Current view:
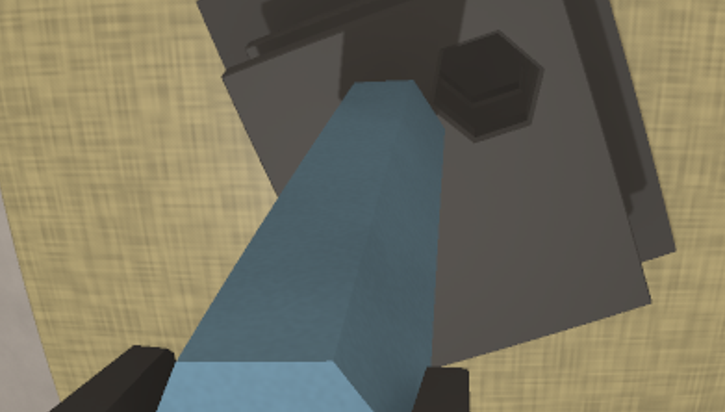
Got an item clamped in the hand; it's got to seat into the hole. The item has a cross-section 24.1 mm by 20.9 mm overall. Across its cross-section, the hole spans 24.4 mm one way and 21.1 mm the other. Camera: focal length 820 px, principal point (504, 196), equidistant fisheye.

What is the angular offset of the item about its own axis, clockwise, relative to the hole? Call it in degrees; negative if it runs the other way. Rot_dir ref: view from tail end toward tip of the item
17
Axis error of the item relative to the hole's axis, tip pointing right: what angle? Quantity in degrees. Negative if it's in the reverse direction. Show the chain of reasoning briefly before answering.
Tip at (386, 131)
50 mm back along its center line: (358, 210)
If it were straight, that would be at (363, 253)
The difference has a component of 4.6 px left
At about 6.61 px/mm, that's 4.6 / 6.61 = 0.7 mm
Its tail end leans asin(0.7 / 50) = 1° that way, so its tip points right
So: 1
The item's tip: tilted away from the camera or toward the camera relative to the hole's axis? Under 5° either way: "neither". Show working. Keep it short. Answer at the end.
Tip at (386, 131)
50 mm back along its center line: (358, 210)
If it were straight, that would be at (363, 253)
The difference has a component of 40.7 px toward the camera
At about 5.85 px/mm, that's 40.7 / 5.85 = 7.0 mm
Its tail end leans asin(7.0 / 50) = 8° that way, so its tip points away from the camera
So: Away
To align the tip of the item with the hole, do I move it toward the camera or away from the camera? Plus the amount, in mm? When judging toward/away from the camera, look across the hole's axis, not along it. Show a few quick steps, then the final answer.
Tip at (386, 131), hole at (486, 87)
Gap along the axis ≈ 10.4 mm
Pushed straight in, it lands at (390, 113)
Its miss has a component of 30.3 px away from the camera
Scale that way ≈ 4.35 px/mm
Offset = 30.3 / 4.35 = 7.0 mm
So: Toward, 7.0 mm
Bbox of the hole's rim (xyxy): [434, 36, 538, 136]
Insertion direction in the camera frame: [-0.06, -0.44, 0.89]
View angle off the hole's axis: 19°
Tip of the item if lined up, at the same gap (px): (488, 104)
